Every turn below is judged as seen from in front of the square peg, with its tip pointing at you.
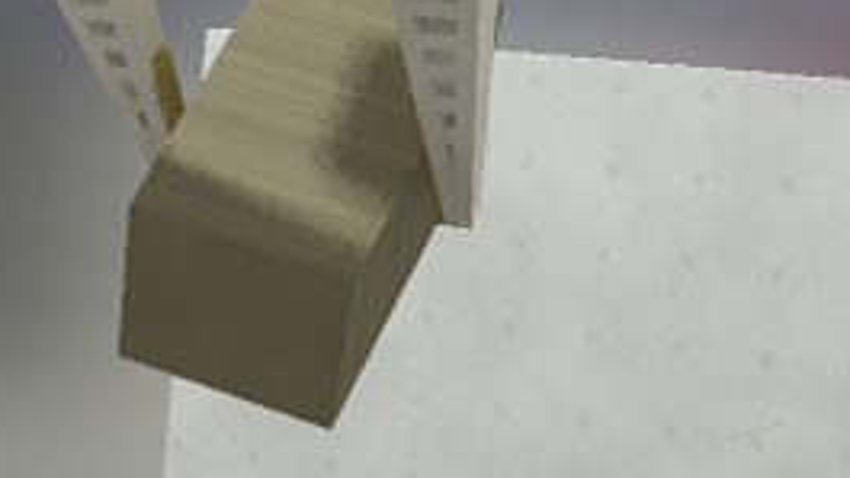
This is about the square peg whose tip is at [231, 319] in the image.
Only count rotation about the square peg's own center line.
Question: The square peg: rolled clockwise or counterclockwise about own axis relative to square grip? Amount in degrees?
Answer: clockwise, 17°
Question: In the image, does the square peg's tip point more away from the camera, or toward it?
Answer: toward
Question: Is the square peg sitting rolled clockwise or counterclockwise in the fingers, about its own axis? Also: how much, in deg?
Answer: clockwise, 17°
